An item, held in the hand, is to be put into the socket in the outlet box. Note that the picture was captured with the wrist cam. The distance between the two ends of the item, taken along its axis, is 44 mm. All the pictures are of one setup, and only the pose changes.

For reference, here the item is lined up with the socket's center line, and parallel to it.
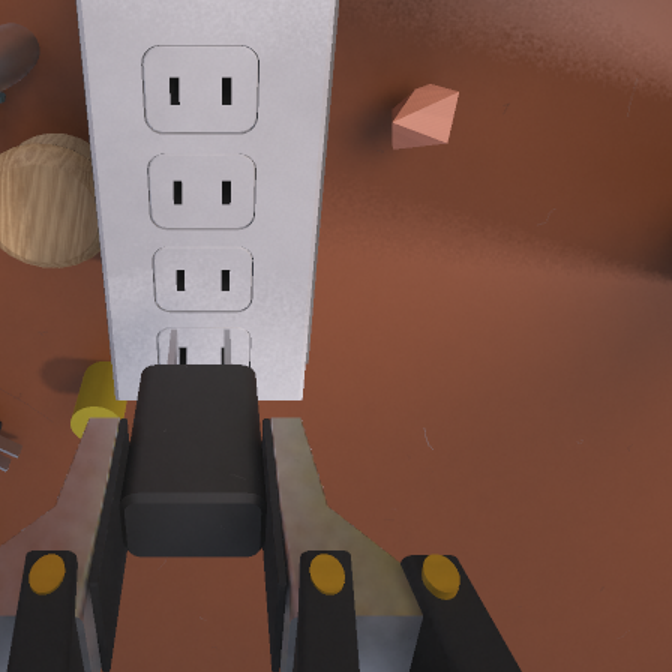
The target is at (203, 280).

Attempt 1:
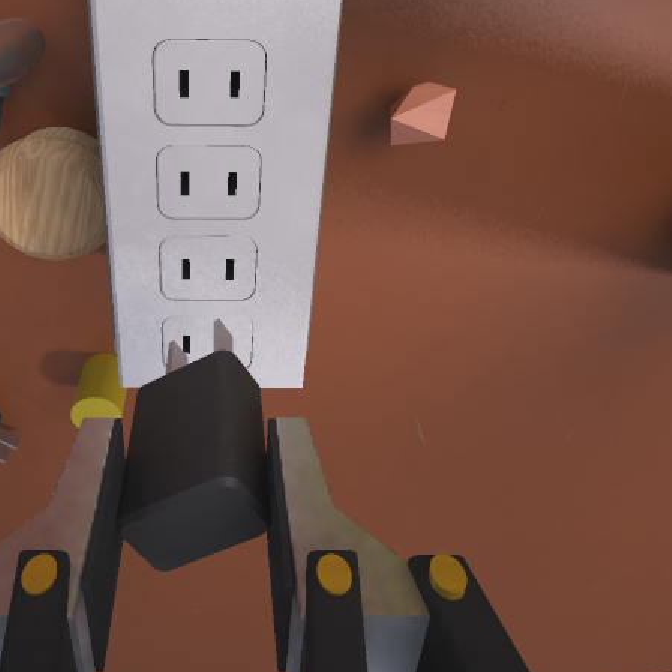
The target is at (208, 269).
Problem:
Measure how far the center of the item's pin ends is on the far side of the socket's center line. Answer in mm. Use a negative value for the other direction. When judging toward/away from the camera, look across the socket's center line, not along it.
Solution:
0.4
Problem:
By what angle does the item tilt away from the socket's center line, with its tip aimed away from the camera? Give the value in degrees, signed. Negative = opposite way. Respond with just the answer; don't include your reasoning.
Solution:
0
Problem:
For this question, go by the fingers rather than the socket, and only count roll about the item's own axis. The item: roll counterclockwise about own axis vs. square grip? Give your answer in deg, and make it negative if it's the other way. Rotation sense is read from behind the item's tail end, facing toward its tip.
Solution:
31

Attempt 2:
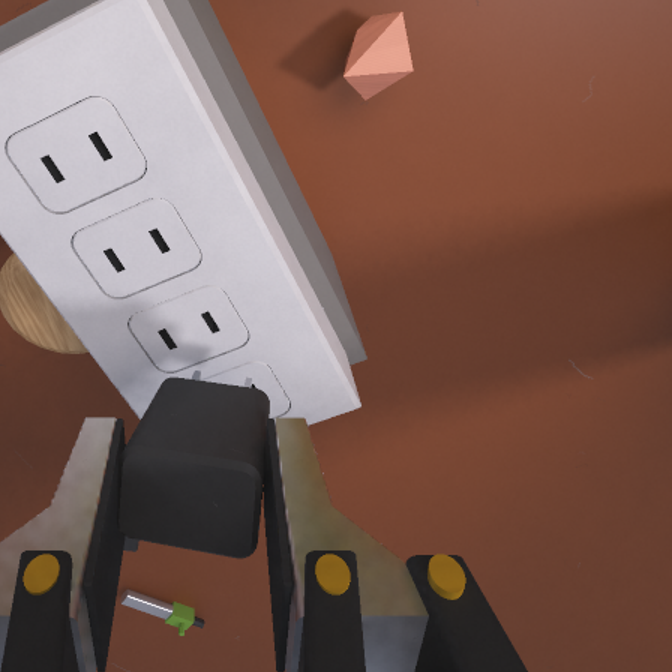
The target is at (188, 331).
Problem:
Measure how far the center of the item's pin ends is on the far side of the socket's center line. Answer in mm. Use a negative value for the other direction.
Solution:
6.1
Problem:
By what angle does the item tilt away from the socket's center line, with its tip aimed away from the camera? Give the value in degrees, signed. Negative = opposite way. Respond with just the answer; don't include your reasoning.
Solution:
23
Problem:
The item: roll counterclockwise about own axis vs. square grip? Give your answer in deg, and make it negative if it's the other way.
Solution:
-4

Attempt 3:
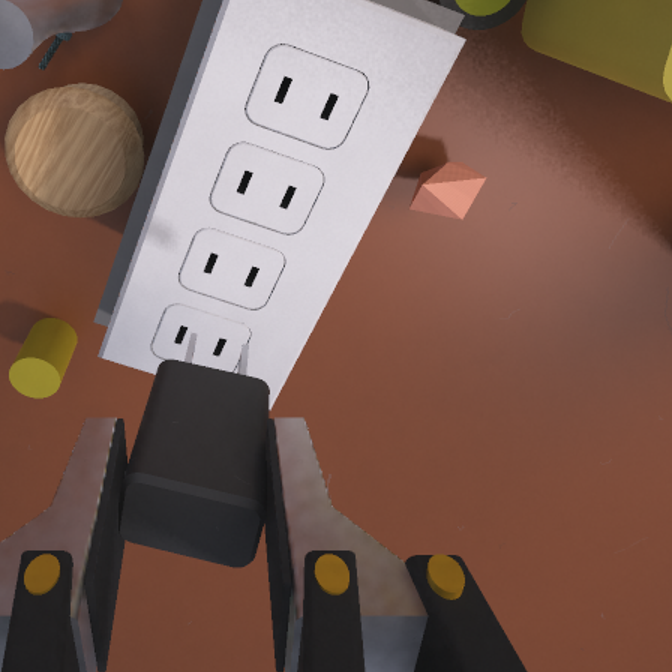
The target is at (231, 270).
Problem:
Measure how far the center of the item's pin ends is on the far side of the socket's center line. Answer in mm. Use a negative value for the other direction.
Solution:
2.9
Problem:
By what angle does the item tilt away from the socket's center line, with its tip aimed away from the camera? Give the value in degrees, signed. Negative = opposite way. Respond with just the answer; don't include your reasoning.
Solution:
3
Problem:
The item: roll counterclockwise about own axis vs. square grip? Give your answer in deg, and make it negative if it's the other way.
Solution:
-10

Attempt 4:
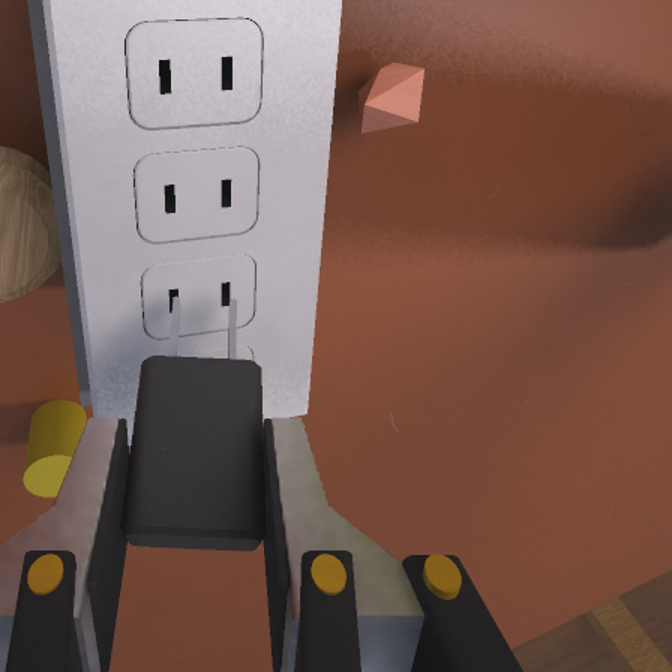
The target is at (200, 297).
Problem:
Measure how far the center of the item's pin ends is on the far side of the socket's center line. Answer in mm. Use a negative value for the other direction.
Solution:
-3.4
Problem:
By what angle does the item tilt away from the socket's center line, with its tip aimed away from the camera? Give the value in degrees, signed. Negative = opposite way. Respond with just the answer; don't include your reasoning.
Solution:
-21
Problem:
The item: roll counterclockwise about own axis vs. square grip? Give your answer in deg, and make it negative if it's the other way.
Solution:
-2

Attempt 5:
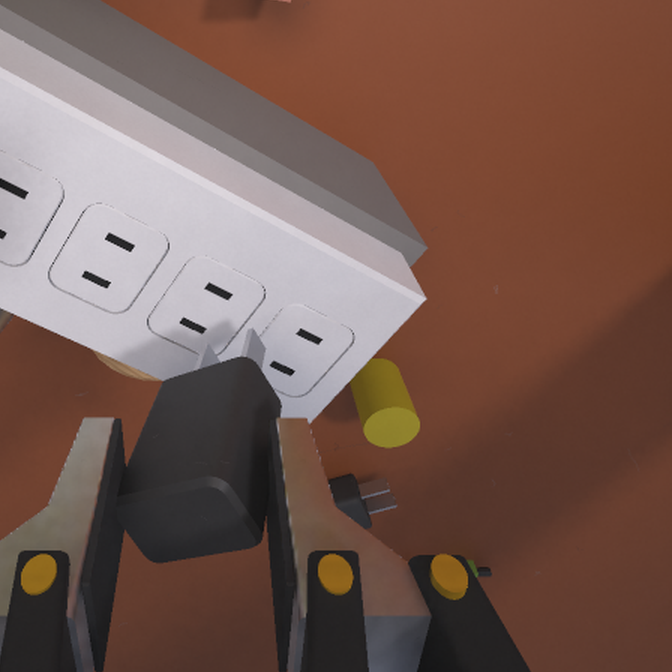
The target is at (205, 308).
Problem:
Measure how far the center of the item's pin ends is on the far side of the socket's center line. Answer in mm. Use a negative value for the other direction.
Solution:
3.8
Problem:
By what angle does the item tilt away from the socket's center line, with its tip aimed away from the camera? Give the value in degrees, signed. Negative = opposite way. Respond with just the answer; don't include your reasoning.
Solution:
3
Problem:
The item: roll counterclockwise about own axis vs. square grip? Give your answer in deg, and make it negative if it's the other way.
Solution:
31

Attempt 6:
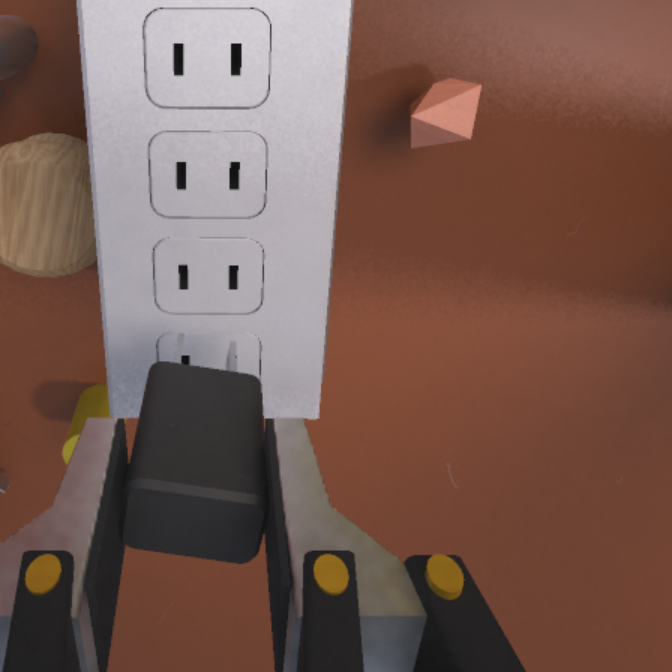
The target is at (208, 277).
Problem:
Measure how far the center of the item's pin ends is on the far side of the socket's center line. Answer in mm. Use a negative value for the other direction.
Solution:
13.0
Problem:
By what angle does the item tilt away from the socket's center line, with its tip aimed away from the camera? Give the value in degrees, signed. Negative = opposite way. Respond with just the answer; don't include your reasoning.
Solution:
0
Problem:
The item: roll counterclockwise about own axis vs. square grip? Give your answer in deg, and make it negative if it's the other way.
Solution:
-9

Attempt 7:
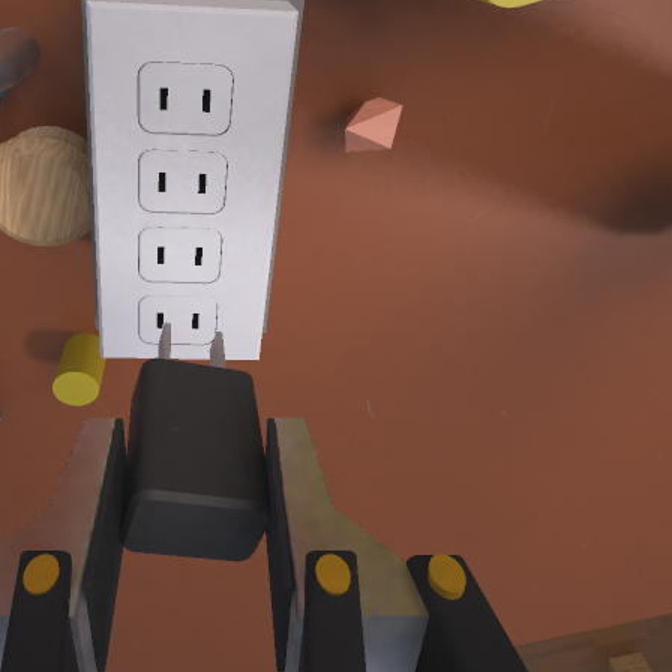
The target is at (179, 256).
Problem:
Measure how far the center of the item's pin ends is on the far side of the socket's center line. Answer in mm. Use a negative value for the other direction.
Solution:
-12.8
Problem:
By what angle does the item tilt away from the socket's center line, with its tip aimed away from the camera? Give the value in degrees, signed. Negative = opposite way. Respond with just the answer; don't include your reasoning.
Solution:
-1
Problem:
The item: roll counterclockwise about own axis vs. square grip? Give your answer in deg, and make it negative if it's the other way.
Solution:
-16
